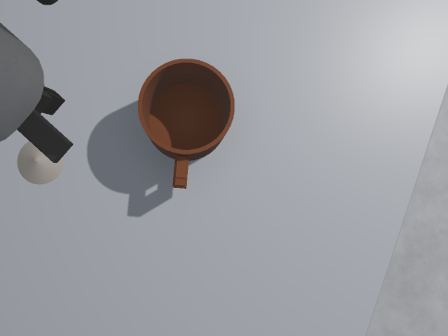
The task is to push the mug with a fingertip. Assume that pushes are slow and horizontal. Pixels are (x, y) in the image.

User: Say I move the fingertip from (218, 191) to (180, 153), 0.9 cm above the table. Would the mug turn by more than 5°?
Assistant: Yes
